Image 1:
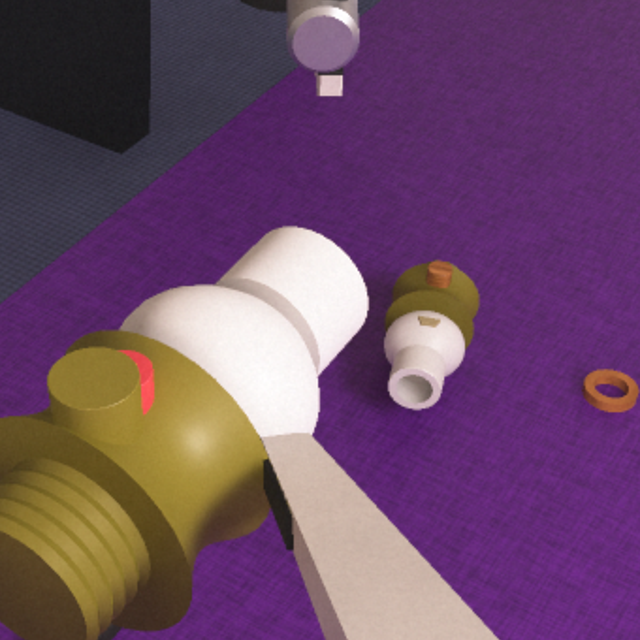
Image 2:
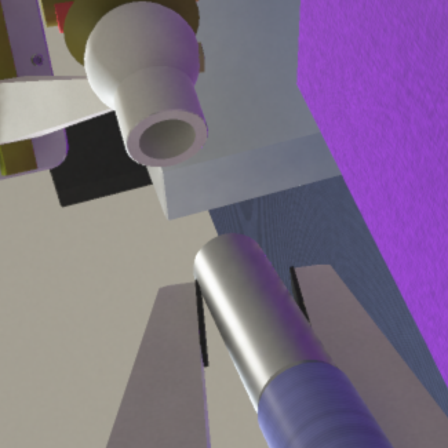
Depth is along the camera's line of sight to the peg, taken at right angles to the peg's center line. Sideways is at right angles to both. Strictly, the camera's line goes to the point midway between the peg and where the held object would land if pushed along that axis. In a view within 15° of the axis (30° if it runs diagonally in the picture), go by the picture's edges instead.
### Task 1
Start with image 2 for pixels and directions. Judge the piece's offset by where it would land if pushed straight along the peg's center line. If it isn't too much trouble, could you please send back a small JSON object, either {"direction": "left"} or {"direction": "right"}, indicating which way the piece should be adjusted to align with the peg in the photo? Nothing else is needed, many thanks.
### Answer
{"direction": "left"}
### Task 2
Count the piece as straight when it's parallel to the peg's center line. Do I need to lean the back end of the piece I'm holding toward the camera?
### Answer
No.
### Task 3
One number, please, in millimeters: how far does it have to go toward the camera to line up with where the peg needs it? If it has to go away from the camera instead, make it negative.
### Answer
-3 mm
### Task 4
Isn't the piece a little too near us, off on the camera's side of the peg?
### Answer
Yes
